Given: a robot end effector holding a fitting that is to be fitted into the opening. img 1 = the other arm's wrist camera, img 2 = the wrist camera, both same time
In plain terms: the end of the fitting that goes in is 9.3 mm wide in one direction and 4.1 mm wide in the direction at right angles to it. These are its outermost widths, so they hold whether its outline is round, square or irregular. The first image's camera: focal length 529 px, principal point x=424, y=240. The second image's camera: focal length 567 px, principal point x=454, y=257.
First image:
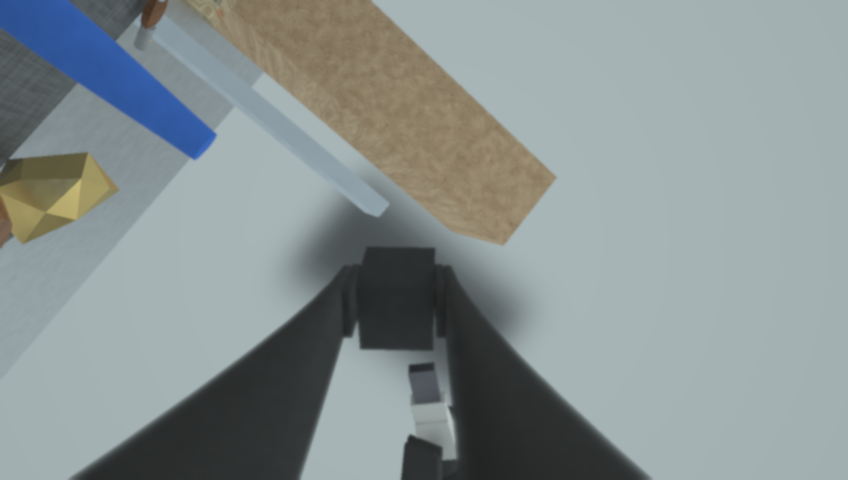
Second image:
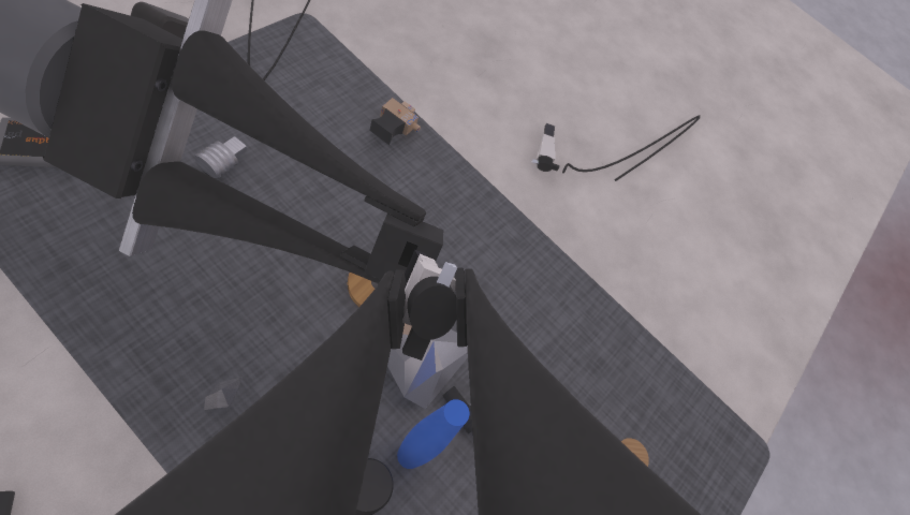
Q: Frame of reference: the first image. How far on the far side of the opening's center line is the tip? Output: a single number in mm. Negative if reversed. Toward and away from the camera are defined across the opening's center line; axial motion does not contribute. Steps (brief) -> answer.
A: The first image: tip at x=421, y=367, opening at x=407, y=325
The second image: tip at x=415, y=263, opening at x=407, y=254
Let g be the gap along the axis, d the offset away from the first image's camera, and s the offset to the right in the first image
s ≈ 4.2 mm
In the first image it looks 14.2 mm out along the axis: 0.8 g - 0.6 d + 0.01 s = 14.2
In the second image it looks 3.0 mm across the axis (right is positive): 0.98 d + 0.22 s = 3.0
Solving: g = 19.3 mm, d = 2.1 mm
So: 2.1

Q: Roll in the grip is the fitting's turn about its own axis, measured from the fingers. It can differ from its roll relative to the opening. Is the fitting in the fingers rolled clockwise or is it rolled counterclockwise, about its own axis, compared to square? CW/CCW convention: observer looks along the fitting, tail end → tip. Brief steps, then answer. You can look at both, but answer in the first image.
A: Across its tip, its midline runs from x=408, y=368 to x=434, y=366
Square in the fingers, that would run from x=409, y=364 to x=432, y=370
So it's rolled about 25° clockwise
So: clockwise

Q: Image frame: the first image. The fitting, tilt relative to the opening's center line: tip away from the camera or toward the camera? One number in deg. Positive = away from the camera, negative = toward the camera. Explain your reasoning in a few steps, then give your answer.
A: Tip at x=421, y=367
30 mm back along its center line: x=433, y=424
If it were straight, that would be at x=421, y=431
The difference has a component of 5.9 px away from the camera
At about 2.13 px/mm, that's 5.9 / 2.13 = 2.8 mm
Its tail end leans asin(2.8 / 30) = 5° that way, so its tip points toward the camera
So: -5

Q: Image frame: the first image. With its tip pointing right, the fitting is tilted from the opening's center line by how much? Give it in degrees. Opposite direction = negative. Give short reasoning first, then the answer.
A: Tip at x=421, y=367
30 mm back along its center line: x=433, y=424
If it were straight, that would be at x=421, y=431
The difference has a component of 11.6 px right
At about 2.73 px/mm, that's 11.6 / 2.73 = 4.2 mm
Its tail end leans asin(4.2 / 30) = 8° that way, so its tip points left
So: -8
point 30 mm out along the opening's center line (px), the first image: x=409, y=395
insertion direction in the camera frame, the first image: [0.00, -0.88, -0.47]
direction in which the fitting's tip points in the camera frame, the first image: [-0.14, -0.83, -0.54]
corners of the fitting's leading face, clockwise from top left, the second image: x=414, y=249, x=425, y=254, x=415, y=277, x=404, y=273
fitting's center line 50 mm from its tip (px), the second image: x=432, y=307
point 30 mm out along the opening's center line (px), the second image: x=401, y=282
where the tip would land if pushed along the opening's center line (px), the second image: x=418, y=247
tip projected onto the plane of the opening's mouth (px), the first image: x=420, y=320

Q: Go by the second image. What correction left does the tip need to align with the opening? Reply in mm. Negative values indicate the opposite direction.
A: 3.1

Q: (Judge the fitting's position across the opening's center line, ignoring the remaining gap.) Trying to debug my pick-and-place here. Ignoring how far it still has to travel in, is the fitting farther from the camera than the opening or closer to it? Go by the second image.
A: Closer

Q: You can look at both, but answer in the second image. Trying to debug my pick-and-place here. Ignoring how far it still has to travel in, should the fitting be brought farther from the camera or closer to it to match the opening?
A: Farther
